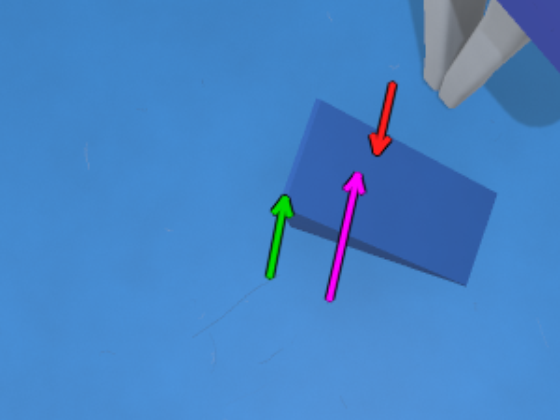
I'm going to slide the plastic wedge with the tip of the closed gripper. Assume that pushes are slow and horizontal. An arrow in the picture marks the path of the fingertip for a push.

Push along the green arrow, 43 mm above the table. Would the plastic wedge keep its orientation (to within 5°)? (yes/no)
no
